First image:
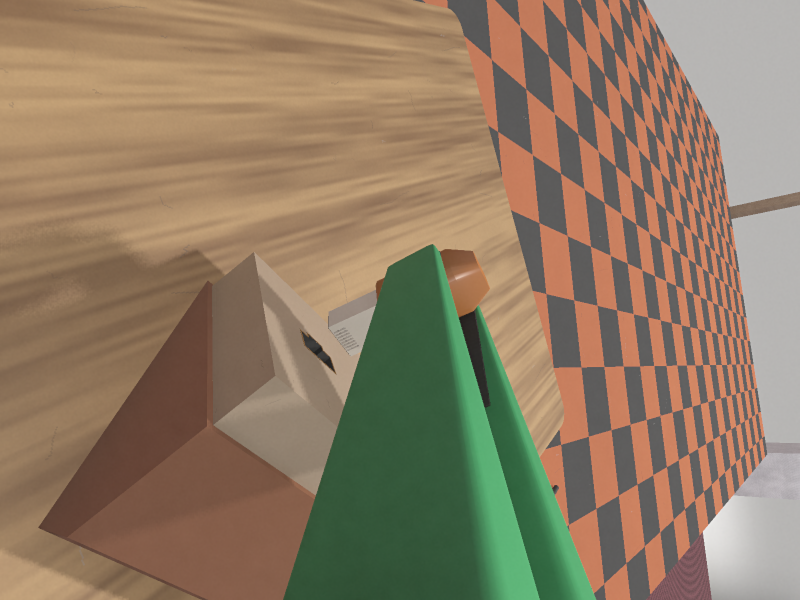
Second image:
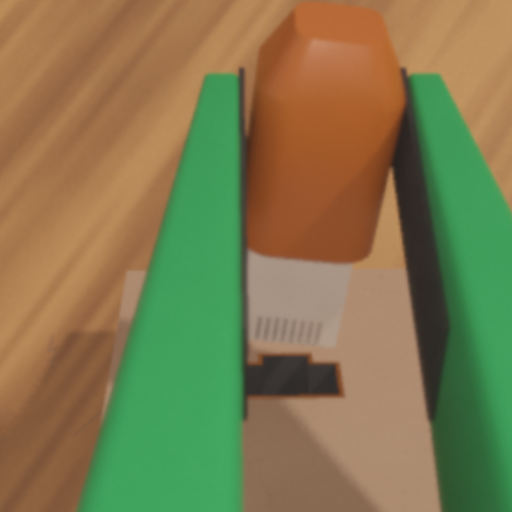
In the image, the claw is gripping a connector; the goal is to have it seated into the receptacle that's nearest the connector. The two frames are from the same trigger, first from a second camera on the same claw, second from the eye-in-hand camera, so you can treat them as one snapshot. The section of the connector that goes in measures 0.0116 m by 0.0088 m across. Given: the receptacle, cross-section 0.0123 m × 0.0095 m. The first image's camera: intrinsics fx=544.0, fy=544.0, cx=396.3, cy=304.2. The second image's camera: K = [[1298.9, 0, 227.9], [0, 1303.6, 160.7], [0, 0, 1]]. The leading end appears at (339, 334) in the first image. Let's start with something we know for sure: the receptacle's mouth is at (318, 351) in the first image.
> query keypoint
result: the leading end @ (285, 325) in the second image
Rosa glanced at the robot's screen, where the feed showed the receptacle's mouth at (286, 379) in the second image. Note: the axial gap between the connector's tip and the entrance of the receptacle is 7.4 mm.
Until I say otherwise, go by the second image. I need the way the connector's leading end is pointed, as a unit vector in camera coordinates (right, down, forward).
[-0.11, 0.81, 0.57]
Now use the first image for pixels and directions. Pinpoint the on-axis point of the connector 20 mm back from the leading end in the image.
(406, 304)
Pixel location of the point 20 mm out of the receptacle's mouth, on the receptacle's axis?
(376, 305)
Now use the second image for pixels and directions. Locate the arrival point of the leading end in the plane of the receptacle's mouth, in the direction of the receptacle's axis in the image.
(284, 379)
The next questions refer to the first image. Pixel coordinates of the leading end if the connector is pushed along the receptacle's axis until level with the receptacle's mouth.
(317, 351)
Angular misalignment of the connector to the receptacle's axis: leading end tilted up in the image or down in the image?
Up
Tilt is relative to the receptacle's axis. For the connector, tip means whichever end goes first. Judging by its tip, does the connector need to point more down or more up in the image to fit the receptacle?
down
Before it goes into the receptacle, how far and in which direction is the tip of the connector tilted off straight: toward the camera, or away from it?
8° away from the camera
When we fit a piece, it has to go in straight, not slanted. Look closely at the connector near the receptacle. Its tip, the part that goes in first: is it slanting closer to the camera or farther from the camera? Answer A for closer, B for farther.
B
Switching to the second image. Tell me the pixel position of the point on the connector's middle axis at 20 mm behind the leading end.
(309, 190)
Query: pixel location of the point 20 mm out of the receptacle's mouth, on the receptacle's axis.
(287, 228)
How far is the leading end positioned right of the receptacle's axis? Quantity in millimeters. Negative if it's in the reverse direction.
0
